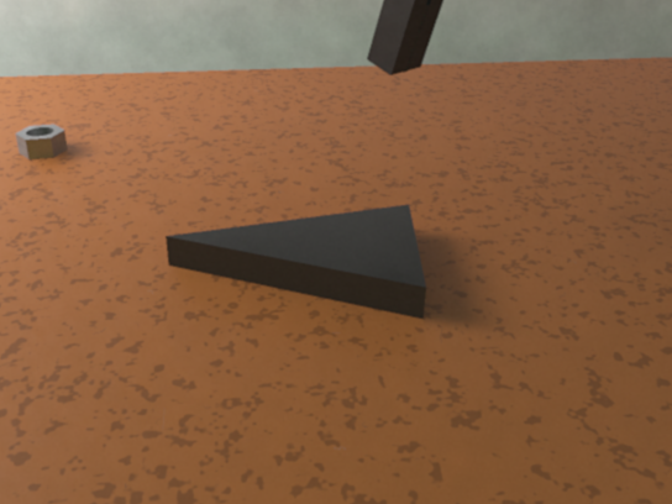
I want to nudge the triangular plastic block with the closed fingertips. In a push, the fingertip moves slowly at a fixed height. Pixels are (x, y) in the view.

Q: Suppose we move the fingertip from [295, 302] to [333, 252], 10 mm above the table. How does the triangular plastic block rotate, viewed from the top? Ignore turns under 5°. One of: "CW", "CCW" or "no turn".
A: no turn
